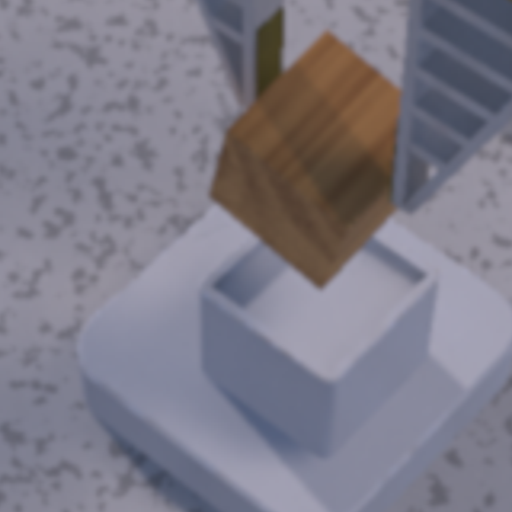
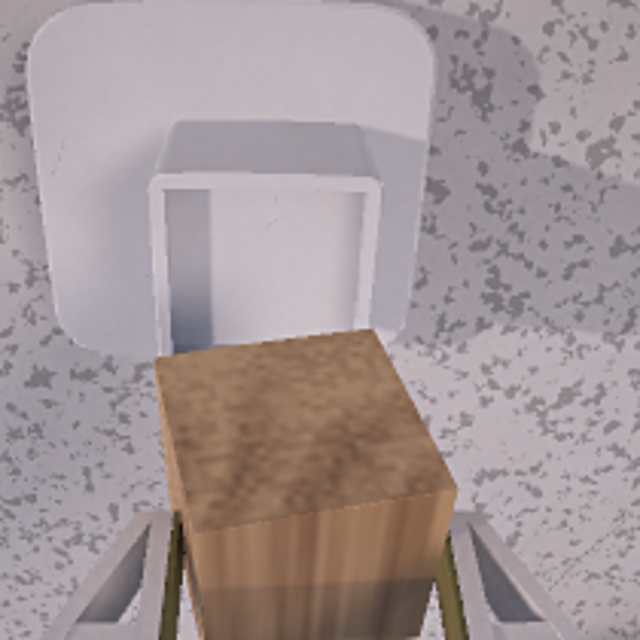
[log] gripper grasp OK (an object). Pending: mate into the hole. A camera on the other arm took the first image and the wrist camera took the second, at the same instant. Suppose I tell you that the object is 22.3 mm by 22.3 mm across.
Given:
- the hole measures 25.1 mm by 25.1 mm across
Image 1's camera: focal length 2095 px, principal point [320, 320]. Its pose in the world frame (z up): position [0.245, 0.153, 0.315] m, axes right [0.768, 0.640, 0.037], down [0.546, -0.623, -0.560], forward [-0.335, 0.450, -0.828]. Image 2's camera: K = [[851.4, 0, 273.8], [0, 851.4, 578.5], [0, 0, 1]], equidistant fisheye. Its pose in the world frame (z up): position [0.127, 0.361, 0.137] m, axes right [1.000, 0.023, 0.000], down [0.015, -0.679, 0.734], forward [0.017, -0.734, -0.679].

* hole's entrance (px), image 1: [319, 280]
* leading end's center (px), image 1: [311, 194]
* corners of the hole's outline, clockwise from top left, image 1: [210, 285], [310, 193], [428, 274], [330, 371]
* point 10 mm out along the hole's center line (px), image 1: [322, 243]
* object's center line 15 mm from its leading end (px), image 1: [327, 152]
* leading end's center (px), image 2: [265, 424]
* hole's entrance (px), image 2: [264, 277]
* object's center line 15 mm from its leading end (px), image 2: [300, 527]
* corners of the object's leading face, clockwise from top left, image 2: [153, 357], [372, 327], [355, 479], [170, 510]
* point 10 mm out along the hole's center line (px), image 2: [263, 314]
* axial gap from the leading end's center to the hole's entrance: 26.9 mm
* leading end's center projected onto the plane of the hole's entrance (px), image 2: [266, 303]
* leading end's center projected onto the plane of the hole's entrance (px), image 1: [306, 296]
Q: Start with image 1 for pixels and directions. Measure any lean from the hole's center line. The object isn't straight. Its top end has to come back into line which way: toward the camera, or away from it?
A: away
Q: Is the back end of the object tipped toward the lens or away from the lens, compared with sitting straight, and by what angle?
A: Toward the lens, 13°
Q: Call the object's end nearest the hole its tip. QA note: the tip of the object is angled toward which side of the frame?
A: Left
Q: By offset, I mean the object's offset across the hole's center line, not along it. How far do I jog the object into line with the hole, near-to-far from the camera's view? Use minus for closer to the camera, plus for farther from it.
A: +3.4 mm
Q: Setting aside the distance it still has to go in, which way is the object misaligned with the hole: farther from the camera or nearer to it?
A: Nearer
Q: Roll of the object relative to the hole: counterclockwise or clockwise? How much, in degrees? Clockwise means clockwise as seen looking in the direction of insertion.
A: 1 deg counterclockwise
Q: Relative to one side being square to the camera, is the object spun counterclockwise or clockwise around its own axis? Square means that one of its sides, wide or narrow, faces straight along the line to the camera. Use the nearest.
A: clockwise
